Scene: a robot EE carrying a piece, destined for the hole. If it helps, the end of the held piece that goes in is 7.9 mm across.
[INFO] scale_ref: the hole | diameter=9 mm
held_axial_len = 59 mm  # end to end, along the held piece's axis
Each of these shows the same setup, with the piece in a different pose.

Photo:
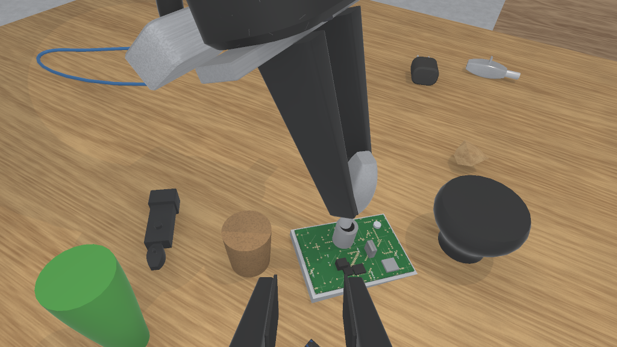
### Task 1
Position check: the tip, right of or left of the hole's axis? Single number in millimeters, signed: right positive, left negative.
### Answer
-1.8
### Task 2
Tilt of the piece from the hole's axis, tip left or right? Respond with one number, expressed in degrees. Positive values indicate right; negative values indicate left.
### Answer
0
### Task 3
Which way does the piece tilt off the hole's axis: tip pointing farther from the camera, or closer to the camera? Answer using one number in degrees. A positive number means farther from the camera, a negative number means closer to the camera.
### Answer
0
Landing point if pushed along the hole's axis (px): (344, 225)

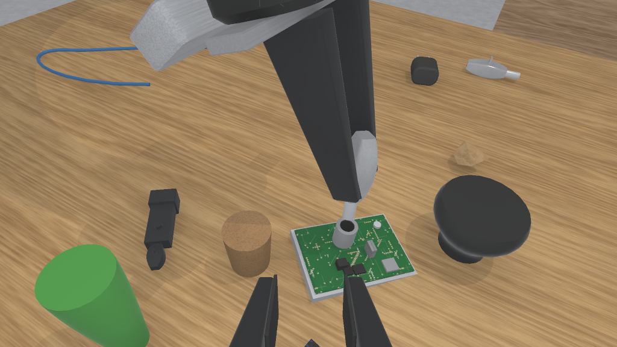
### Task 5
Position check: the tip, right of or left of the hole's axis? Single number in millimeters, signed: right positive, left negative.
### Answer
-1.3
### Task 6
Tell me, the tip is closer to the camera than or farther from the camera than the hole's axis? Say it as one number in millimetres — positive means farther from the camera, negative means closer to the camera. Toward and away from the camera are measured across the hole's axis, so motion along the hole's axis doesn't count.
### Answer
0.3
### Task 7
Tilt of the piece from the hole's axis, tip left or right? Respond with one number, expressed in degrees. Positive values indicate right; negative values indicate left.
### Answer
5
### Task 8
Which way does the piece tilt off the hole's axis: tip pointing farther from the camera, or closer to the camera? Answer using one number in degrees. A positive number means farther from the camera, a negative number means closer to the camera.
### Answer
-11
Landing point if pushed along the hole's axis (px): (345, 224)

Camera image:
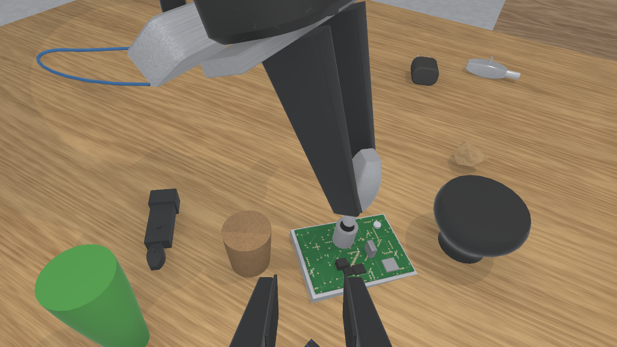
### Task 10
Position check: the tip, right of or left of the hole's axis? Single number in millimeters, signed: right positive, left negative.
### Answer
0.0
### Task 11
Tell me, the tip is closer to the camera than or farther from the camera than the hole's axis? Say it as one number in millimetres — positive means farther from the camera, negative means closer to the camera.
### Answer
0.0
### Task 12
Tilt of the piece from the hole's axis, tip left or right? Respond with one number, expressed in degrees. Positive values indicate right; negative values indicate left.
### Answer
0
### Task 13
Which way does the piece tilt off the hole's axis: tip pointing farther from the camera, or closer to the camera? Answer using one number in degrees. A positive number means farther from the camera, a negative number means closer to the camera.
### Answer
0
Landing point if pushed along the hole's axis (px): (347, 225)

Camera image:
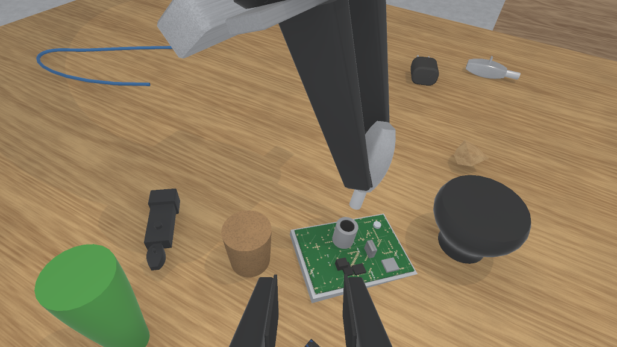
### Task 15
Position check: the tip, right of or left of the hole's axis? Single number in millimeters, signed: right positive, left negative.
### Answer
0.6
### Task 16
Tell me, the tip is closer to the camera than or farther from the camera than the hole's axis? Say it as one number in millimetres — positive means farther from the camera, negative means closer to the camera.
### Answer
8.1
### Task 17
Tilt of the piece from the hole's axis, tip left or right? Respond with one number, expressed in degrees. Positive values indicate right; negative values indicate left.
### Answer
-2
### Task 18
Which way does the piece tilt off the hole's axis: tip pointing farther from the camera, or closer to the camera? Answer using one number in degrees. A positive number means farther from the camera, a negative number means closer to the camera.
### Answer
-13
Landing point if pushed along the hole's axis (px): (351, 217)

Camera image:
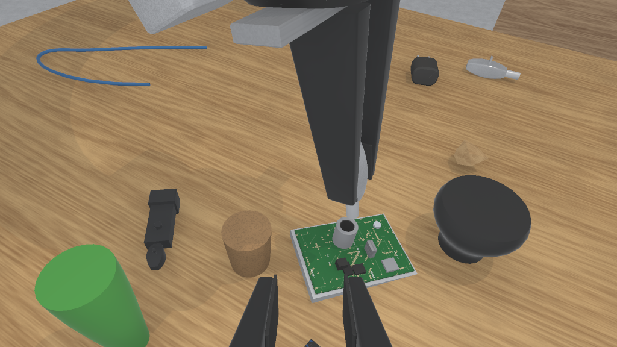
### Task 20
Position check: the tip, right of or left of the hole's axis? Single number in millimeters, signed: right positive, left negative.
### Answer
1.1
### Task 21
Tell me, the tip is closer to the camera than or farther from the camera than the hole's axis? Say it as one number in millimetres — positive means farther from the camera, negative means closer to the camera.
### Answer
-1.4
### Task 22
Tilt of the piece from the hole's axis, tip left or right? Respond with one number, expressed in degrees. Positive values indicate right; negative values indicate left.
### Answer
16
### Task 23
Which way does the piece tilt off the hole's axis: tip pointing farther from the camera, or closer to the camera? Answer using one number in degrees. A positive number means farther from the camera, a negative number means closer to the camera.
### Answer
-3
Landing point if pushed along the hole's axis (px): (348, 227)

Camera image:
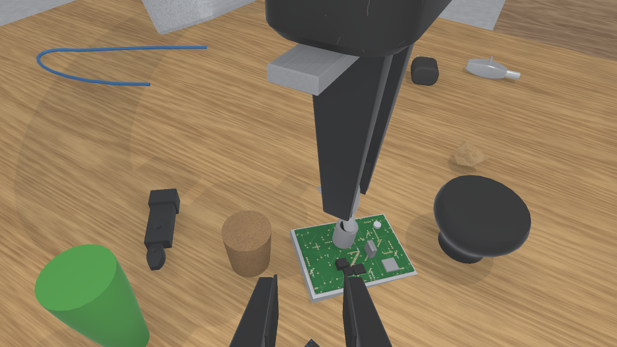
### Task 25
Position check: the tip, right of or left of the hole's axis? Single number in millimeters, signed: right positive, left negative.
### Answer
2.1
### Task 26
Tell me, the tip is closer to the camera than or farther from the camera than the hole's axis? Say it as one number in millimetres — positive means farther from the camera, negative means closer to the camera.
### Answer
-3.1
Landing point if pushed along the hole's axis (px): (349, 230)

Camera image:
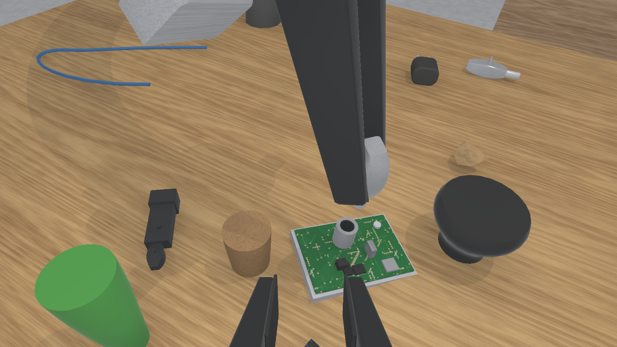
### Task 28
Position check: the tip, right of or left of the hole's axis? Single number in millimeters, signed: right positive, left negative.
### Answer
2.7
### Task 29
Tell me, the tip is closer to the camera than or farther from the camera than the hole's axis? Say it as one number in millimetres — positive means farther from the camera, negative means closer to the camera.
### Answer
-2.3
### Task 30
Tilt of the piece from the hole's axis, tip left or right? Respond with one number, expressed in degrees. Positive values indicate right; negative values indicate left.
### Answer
2
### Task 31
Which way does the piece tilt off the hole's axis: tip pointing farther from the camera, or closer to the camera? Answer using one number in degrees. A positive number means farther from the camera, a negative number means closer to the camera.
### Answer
16
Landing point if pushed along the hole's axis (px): (350, 229)

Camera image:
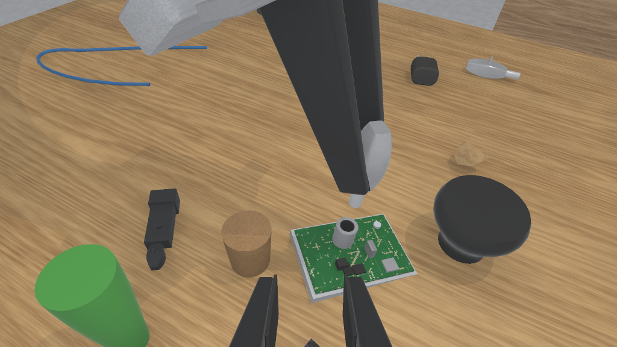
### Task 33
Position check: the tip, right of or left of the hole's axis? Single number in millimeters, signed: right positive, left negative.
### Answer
0.1
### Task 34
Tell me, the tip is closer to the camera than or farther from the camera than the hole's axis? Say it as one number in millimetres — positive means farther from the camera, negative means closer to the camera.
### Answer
0.2
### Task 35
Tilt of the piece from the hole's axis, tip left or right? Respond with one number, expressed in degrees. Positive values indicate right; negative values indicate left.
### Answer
0
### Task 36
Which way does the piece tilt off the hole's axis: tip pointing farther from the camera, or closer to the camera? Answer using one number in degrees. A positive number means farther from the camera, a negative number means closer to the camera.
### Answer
0
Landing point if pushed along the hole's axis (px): (347, 225)
